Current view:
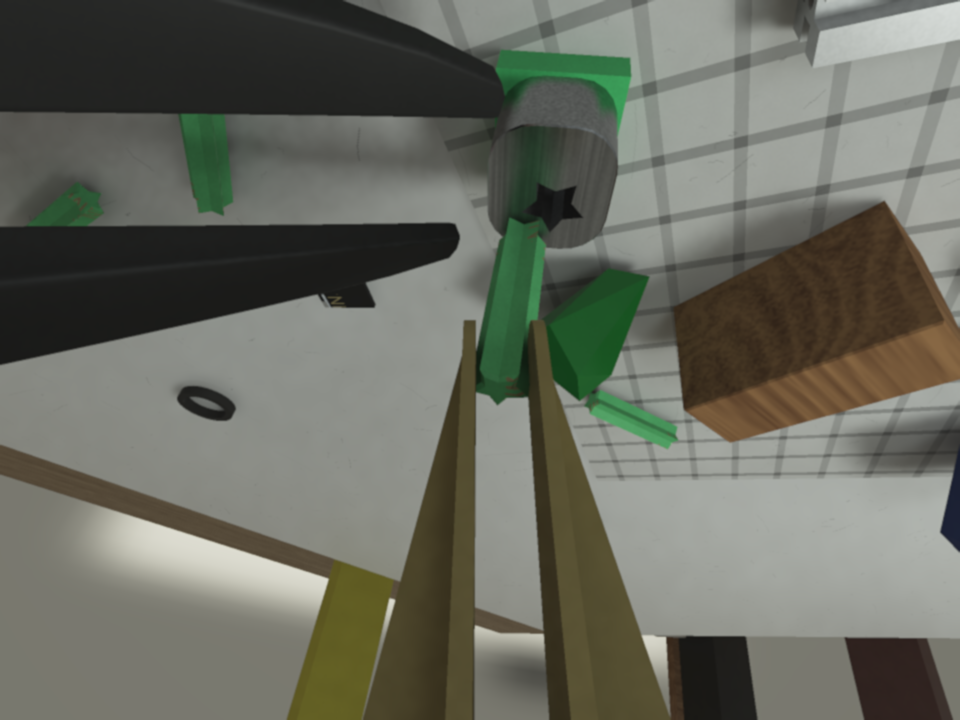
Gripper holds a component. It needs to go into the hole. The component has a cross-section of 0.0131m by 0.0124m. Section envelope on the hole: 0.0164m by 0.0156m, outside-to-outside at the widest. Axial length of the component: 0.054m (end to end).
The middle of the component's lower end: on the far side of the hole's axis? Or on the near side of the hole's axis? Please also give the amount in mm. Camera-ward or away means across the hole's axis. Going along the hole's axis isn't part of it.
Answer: 9.7 mm to the far side
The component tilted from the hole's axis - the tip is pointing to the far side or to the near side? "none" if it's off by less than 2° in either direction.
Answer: far side
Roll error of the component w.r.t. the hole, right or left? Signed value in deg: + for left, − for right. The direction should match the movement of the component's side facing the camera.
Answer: 0
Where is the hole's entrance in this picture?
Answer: (553, 206)
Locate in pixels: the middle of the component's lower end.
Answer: (523, 234)
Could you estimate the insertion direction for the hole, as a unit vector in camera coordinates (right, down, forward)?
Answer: [0.14, -0.80, 0.58]
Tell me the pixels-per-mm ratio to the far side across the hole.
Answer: 3.2
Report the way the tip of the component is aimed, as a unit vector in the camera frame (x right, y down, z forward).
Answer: [0.15, -0.77, 0.62]
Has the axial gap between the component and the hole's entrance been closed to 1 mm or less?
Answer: yes
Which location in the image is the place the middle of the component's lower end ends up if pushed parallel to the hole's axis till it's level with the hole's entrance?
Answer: (523, 233)
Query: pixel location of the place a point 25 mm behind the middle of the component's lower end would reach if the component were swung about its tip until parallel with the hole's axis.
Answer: (513, 300)
